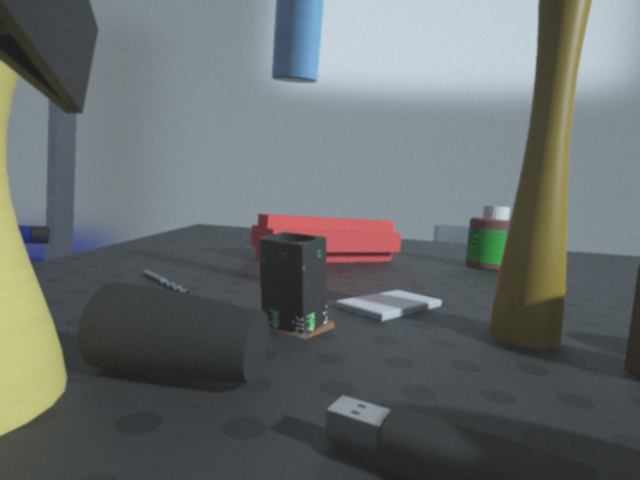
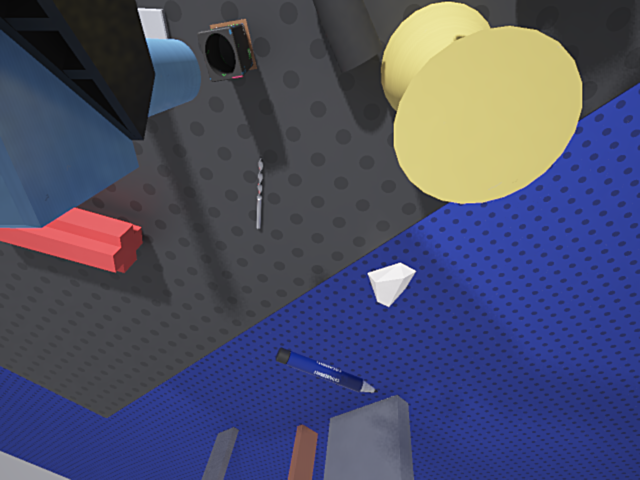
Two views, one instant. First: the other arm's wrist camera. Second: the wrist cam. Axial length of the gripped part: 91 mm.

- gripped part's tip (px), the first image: (294, 80)
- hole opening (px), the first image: (292, 237)
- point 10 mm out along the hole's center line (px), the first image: (292, 212)
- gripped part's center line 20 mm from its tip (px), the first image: (298, 20)
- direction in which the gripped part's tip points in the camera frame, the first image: [-0.09, 0.96, 0.25]
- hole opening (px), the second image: (220, 55)
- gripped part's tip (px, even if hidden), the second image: (180, 71)
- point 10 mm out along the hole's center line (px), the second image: (215, 58)
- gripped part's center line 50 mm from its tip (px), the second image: (92, 85)
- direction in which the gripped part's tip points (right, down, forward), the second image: [0.02, -0.49, 0.87]
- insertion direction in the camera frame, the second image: [-0.01, -0.57, 0.82]
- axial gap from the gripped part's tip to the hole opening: 58.0 mm
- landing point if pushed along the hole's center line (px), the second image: (219, 51)
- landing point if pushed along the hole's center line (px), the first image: (296, 237)
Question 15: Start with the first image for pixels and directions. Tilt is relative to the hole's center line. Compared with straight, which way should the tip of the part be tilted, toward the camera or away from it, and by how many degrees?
Toward the camera, 3°
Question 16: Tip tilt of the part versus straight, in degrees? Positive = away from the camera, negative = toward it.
+3°
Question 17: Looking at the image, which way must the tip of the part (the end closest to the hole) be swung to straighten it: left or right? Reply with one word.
right
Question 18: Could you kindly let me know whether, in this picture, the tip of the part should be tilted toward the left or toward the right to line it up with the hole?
The tip should be tilted toward the right.
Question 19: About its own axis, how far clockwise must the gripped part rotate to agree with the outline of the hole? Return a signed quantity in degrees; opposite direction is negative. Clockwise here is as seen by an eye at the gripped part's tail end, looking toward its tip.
-8
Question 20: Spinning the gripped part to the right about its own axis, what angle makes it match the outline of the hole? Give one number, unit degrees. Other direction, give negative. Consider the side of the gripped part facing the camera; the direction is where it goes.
+8
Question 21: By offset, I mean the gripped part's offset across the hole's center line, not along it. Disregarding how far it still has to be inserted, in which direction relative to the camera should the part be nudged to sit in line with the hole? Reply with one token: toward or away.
away
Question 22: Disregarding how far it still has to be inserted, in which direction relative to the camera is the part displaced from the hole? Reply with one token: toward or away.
toward
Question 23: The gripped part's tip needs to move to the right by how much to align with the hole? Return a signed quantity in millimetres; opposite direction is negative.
-1.5
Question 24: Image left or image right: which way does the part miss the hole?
Image right
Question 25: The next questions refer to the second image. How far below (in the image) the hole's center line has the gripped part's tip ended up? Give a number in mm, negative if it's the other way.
-1.9
